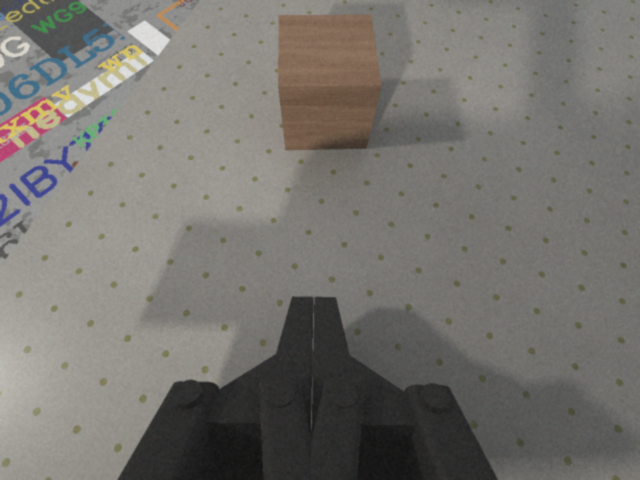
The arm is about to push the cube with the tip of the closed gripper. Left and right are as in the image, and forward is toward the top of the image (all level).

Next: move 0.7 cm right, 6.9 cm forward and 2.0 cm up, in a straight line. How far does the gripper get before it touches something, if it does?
About 6.5 cm

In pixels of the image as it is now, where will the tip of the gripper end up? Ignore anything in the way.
(340, 60)

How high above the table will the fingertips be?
3.0 cm
